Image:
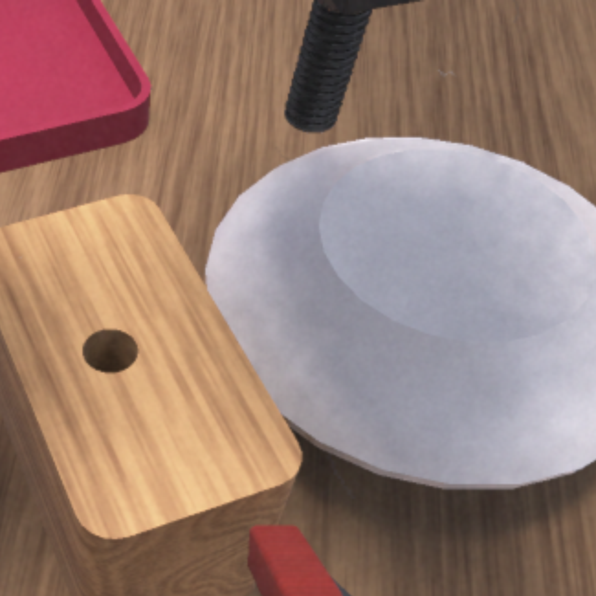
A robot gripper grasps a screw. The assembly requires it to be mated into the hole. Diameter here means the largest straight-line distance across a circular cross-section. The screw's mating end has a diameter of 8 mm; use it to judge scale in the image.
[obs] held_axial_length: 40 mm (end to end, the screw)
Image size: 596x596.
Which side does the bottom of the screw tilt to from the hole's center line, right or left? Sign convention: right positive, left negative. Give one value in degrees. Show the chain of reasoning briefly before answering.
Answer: Bottom at (309, 117)
10 mm back along its center line: (327, 56)
If it were straight, that would be at (324, 56)
The difference has a component of 3.4 px right
At about 7.37 px/mm, that's 3.4 / 7.37 = 0.5 mm
Its top leans asin(0.5 / 10) = 3° that way, so its bottom points left
Final answer: -3
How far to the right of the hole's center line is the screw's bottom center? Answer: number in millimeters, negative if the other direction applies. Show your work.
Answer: Bottom at (309, 117), hole at (110, 350)
Gap along the axis ≈ 31.9 mm
Pushed straight in, it lands at (274, 267)
Its miss has a component of 151.3 px right
Scale that way ≈ 5.83 px/mm
Offset = 151.3 / 5.83 = 26.0 mm
Final answer: 26.0
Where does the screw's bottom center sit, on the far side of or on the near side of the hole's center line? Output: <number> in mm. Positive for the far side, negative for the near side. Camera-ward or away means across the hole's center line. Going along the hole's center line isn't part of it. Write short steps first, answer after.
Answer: Bottom at (309, 117), hole at (110, 350)
Gap along the axis ≈ 31.9 mm
Pushed straight in, it lands at (274, 267)
Its miss has a component of 101.5 px to the far side
Scale that way ≈ 4.42 px/mm
Offset = 101.5 / 4.42 = 23.0 mm
Final answer: 23.0
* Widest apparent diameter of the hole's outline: 56 px
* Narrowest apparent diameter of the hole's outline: 44 px
